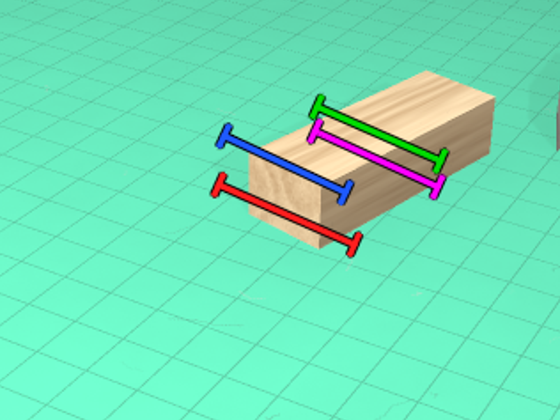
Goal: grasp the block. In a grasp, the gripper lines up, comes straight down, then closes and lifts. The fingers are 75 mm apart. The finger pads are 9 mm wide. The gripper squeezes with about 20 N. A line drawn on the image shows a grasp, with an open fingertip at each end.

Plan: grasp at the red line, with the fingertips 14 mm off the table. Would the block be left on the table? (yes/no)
yes
